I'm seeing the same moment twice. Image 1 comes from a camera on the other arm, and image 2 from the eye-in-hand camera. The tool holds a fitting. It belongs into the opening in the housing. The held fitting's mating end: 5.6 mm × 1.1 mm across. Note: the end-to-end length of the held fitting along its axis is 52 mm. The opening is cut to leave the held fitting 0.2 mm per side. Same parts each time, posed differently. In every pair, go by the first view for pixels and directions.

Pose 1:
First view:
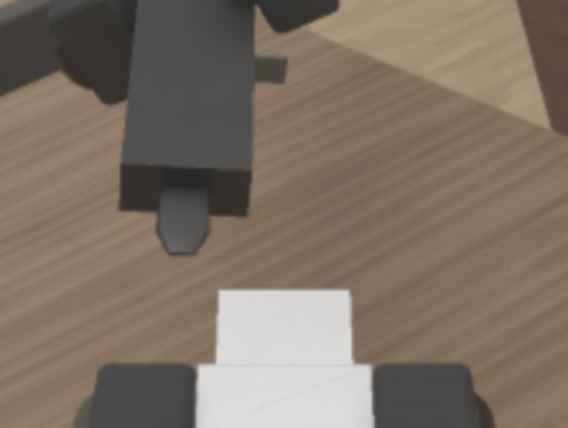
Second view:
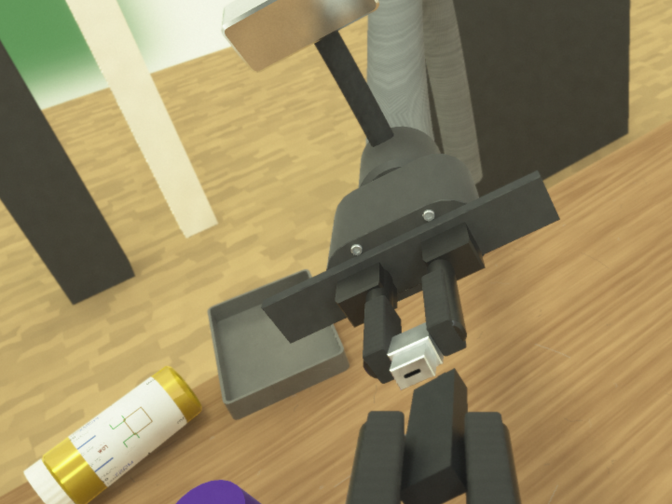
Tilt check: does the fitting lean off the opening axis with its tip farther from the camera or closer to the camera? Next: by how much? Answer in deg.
0°

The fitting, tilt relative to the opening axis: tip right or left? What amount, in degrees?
0°

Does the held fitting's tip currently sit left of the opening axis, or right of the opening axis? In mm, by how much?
left, 10.4 mm
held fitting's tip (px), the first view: [181, 254]
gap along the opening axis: 7.9 mm

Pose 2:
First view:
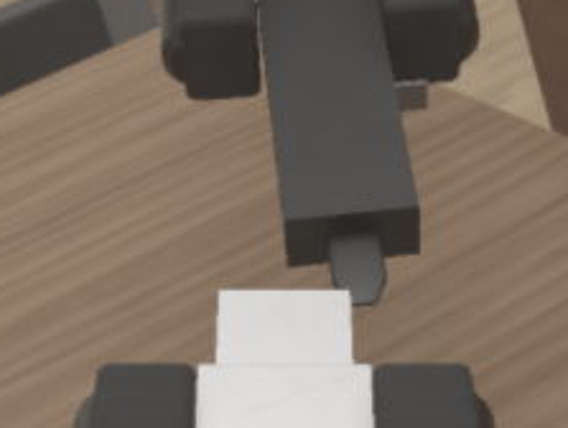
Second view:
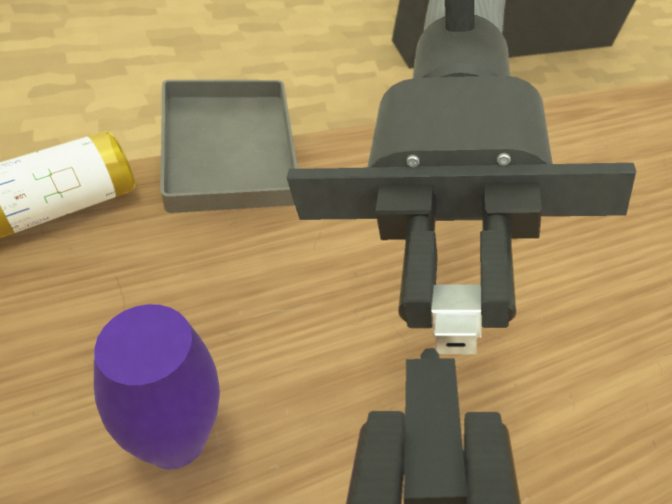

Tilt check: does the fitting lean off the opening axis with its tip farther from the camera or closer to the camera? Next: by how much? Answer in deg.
0°

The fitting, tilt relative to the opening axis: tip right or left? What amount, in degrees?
right, 5°

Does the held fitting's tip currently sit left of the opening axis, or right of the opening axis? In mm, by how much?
right, 7.7 mm
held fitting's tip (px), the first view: [363, 304]
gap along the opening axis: 1.4 mm

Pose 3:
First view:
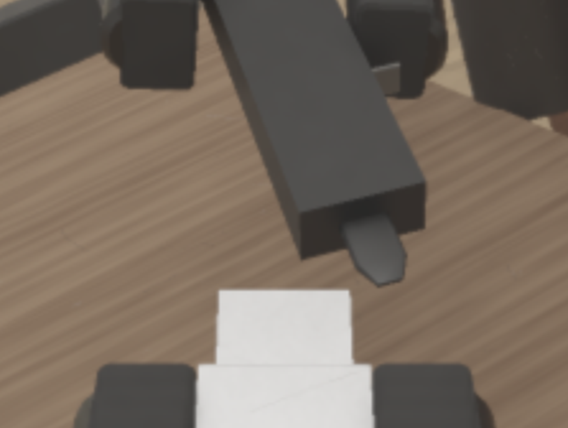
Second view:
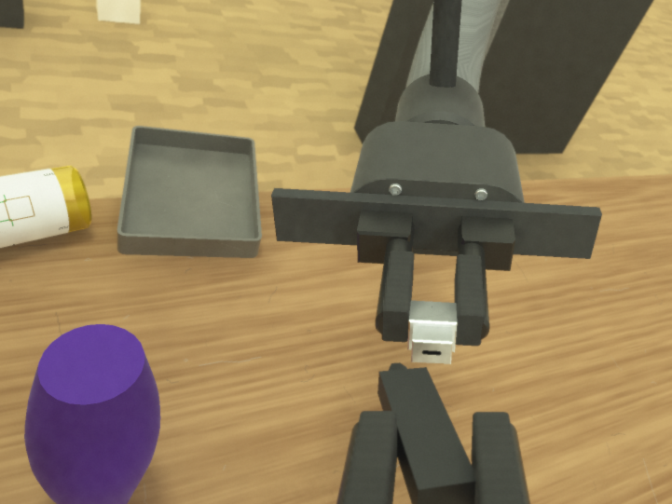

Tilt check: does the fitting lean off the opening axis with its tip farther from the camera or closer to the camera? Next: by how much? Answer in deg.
0°

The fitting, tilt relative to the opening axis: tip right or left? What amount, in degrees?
right, 16°

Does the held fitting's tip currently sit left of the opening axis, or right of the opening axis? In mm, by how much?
right, 10.5 mm
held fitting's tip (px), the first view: [390, 282]
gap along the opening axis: 4.9 mm

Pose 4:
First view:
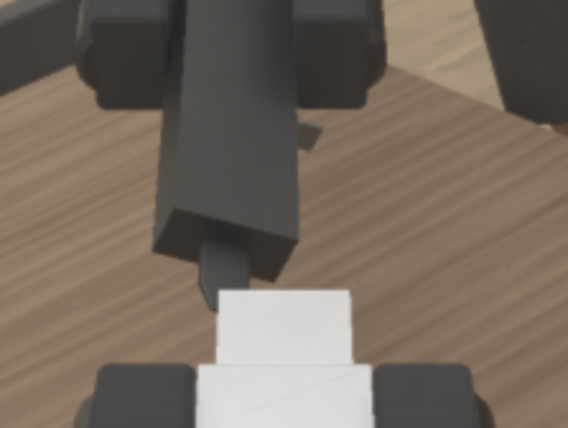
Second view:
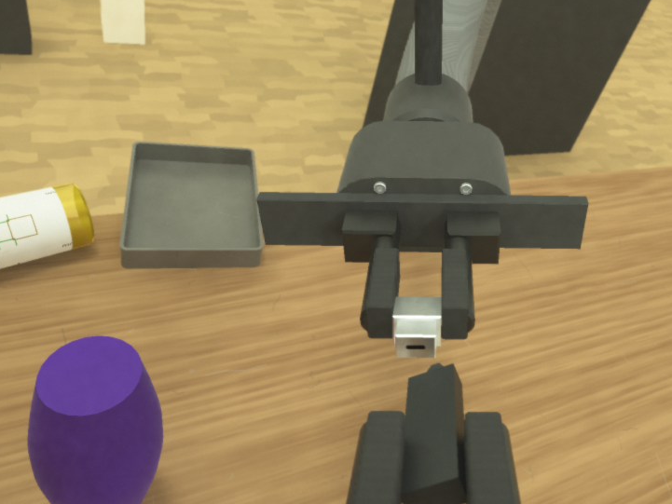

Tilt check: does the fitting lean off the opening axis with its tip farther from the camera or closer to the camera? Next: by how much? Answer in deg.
0°

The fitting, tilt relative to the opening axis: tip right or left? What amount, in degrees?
0°

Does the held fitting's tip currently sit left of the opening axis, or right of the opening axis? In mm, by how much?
left, 6.0 mm
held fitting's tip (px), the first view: [223, 312]
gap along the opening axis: 3.3 mm

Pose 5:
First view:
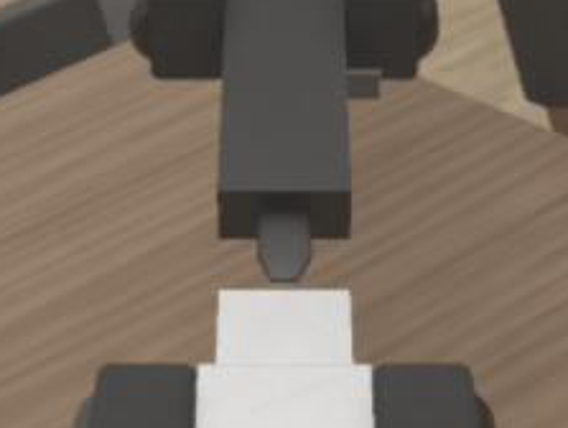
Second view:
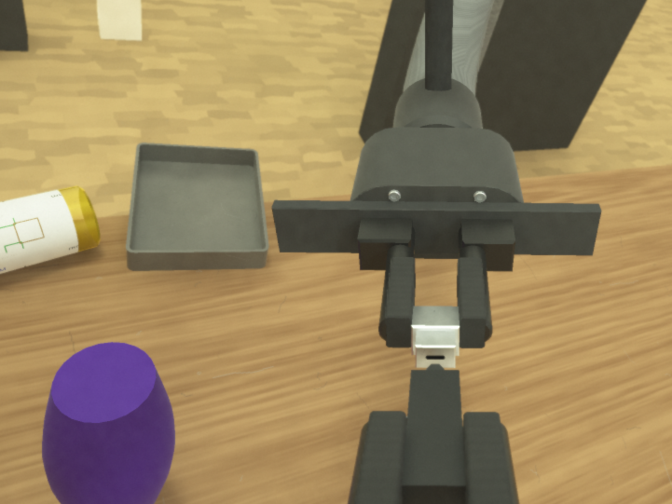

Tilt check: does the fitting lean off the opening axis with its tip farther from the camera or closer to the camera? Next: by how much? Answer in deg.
0°

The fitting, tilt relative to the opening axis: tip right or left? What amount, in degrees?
0°

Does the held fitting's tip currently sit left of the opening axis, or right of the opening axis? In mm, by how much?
0.0 mm
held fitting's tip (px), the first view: [284, 280]
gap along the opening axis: 4.0 mm

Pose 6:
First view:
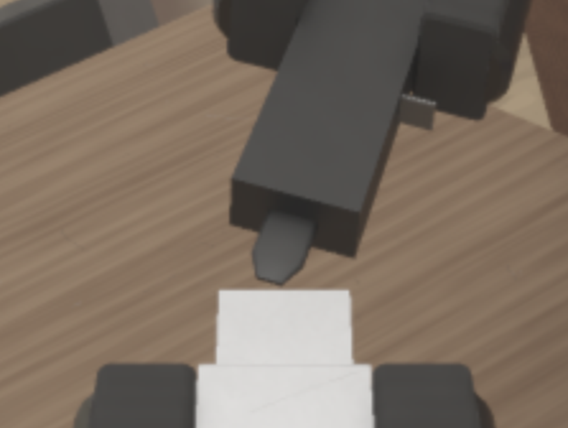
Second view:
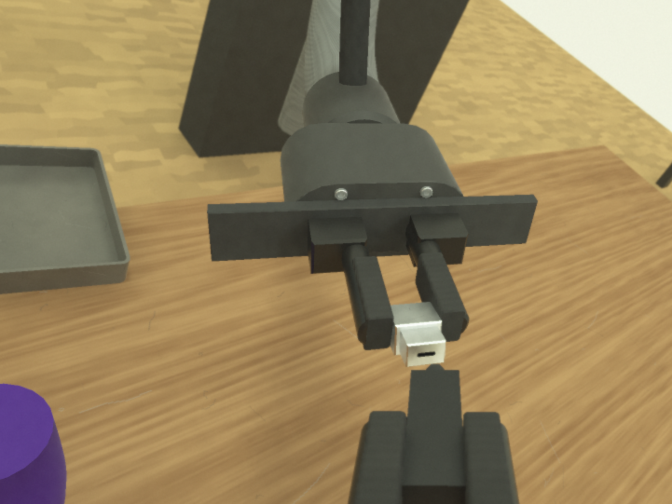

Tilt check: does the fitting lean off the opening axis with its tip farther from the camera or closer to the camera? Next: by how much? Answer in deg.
0°

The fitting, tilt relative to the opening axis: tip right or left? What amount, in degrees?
left, 17°

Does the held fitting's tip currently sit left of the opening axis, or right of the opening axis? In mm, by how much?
left, 1.5 mm
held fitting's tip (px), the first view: [269, 281]
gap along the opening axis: 4.7 mm
